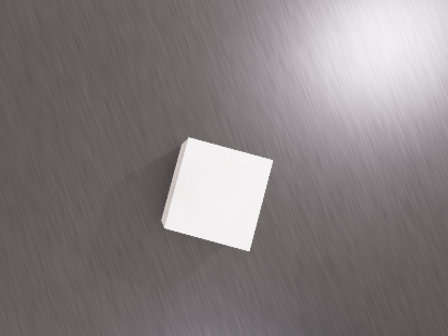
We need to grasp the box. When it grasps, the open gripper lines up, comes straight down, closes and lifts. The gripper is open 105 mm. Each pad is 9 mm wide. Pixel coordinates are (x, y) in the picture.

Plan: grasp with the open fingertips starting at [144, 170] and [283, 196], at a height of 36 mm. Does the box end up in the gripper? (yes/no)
yes
